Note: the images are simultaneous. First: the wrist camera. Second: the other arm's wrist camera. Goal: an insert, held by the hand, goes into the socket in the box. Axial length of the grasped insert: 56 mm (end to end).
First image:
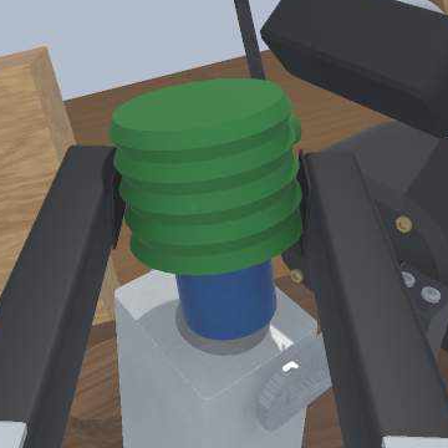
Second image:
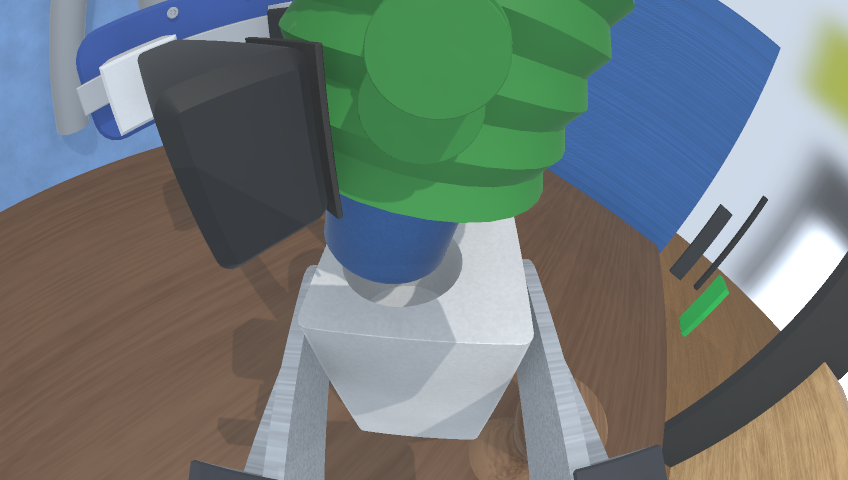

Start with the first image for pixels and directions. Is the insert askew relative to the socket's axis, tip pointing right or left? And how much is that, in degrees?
Right, 10 degrees
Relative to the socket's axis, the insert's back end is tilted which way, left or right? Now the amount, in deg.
Left, 10 degrees
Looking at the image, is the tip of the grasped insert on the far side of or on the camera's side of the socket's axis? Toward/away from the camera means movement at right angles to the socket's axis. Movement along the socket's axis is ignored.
Camera's side
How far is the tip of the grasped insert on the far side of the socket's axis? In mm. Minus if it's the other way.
-2.7
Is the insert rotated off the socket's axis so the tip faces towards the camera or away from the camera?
Towards
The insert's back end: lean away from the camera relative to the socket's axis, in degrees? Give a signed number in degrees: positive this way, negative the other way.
11
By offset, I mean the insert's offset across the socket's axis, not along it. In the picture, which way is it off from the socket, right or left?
right
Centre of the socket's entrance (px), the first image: (222, 316)
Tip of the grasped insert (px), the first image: (230, 310)
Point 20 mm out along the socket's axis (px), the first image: (225, 257)
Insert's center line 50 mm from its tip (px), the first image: (201, 124)
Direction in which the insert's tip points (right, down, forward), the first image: [0.15, 0.96, 0.25]
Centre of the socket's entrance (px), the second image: (402, 258)
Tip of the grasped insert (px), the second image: (385, 238)
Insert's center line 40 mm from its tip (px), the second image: (444, 28)
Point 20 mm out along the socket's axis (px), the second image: (397, 173)
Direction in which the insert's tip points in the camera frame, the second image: [-0.26, 0.71, 0.66]
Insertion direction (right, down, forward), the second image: [0.00, 0.74, 0.67]
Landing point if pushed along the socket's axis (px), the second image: (386, 255)
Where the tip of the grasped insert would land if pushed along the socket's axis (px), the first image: (229, 325)
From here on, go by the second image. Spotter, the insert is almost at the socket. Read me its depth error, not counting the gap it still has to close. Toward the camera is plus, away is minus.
-1.1 mm
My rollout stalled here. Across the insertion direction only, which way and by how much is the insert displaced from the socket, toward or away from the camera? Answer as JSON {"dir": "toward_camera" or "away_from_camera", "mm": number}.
{"dir": "away_from_camera", "mm": 1.1}
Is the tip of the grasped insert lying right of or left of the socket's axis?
Left
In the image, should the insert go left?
No
